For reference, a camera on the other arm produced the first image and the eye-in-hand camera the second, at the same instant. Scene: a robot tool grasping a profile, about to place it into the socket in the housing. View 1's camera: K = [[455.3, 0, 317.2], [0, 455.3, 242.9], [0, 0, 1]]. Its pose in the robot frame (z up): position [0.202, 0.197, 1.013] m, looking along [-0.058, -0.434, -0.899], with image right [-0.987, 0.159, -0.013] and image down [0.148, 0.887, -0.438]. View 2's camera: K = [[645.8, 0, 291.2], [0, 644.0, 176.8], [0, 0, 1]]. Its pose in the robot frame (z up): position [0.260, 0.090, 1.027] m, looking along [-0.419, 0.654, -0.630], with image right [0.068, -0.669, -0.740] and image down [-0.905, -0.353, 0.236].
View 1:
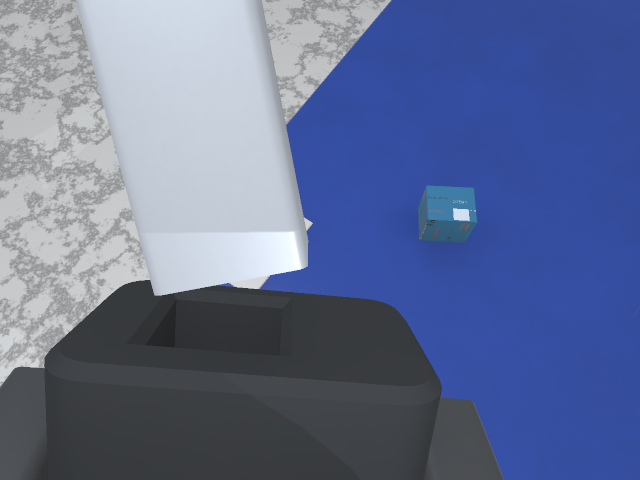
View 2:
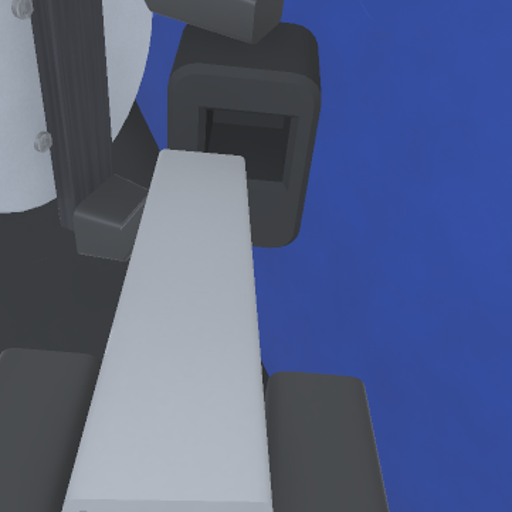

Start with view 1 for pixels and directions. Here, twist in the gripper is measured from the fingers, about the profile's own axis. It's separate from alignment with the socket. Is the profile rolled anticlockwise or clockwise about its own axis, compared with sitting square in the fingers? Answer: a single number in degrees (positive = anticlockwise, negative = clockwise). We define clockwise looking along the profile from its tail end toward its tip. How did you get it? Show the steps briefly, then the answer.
Across its tip, its midline runs from (174, 276) to (308, 251)
Square in the fingers, that would run from (174, 275) to (308, 251)
So it's rolled about 0°
=> 0
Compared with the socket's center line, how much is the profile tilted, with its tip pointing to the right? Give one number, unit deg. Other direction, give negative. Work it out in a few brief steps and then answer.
Tip at (240, 263)
20 mm back along its center line: (198, 74)
If it were straight, that would be at (255, 71)
The difference has a component of 57.8 px to the left
At about 10.26 px/mm, that's 57.8 / 10.26 = 5.6 mm
Its tail end leans asin(5.6 / 20) = 16° that way, so its tip points to the right
=> 16
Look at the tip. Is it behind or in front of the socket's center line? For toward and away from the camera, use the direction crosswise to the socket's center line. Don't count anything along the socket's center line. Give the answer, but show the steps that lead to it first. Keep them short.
View 1: tip at (240, 263), socket at (222, 317)
View 2: tip at (199, 191), socket at (245, 151)
Let g be the gap along the axis, d the offset away from view 1's camera, and s the offset to the right in view 1
s ≈ 1.7 mm
In view 1 it looks 5.8 mm out along the axis: 0.91 g + 0.41 d - 0.01 s = 5.8
In view 2 it looks -7.5 mm across the axis (right is positive): 0.99 d + 0.11 s = -7.5
Solving: g = 9.9 mm, d = -7.8 mm
=> In front
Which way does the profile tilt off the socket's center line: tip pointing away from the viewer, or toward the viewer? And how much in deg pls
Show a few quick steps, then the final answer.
If it were straight, the profile would be seen about 73° from end-on
It's seen about 78° from end-on
Its tail end leans 78 - 73 = 5° away from the viewer, so its tip points toward the viewer
=> 5 degrees toward
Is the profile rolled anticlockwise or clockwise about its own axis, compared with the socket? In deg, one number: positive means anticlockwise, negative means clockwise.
-2
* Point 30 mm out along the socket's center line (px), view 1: (238, 74)
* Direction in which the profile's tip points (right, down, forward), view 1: [0.18, 0.96, 0.19]
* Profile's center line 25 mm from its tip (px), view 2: (193, 261)
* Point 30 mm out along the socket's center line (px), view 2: (234, 267)
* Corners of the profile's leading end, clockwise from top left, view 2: (159, 148), (245, 156), (237, 231), (154, 225)
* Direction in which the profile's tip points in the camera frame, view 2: [-0.10, -0.38, 0.92]
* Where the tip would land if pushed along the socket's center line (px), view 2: (205, 158)
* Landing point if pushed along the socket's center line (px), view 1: (234, 345)
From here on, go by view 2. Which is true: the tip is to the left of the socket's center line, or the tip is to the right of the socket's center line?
Left
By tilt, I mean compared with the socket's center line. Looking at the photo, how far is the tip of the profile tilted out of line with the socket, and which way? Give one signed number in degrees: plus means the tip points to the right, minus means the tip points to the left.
-3°
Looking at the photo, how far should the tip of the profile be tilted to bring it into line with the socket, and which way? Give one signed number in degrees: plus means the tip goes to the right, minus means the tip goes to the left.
3°
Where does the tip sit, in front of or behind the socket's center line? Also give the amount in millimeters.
2.9 mm behind
